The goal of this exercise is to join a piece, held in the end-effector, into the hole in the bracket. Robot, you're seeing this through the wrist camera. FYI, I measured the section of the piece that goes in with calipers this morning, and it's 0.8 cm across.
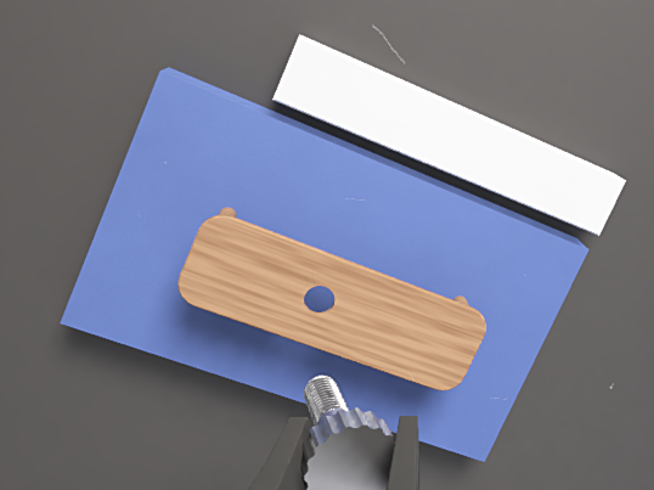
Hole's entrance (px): (319, 300)
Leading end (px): (320, 390)
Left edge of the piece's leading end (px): (303, 392)
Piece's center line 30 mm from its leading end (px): (348, 457)
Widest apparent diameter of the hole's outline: 31 px
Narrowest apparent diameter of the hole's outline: 29 px
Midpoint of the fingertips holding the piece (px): (356, 445)
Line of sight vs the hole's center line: 21 degrees
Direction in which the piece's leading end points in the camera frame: [-0.36, -0.21, 0.91]
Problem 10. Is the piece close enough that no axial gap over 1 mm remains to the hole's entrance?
No
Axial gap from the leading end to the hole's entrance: 46 mm
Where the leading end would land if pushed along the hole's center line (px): (321, 315)
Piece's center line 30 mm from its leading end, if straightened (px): (319, 462)
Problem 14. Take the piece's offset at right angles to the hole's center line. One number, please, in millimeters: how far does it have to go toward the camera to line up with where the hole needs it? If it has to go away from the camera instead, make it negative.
+5 mm
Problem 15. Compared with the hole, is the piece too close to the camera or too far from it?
Too far
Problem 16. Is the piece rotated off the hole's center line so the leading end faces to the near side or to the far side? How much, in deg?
Far side, 1 degree
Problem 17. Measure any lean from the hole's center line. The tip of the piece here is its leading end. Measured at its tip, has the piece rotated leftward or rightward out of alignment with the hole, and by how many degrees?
Leftward, 11°
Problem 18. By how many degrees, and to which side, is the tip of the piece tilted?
11° to the left
